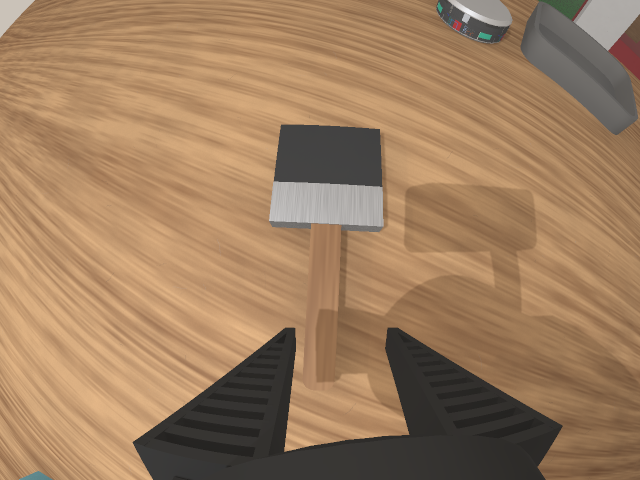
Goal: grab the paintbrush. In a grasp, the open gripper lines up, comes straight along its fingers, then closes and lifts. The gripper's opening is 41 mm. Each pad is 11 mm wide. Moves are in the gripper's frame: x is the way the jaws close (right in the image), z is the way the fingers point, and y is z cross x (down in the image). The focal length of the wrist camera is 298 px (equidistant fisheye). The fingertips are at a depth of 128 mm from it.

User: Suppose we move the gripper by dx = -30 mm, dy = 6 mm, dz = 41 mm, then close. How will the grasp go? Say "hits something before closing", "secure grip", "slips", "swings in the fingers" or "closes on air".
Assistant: hits something before closing

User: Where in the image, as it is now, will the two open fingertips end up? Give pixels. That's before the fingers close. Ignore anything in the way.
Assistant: [251, 311] and [320, 313]

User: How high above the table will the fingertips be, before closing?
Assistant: 7 mm

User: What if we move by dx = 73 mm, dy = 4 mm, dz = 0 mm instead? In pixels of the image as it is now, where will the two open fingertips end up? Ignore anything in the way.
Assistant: [448, 342] and [514, 334]

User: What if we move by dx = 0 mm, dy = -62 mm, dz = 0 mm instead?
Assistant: [294, 198] and [396, 200]
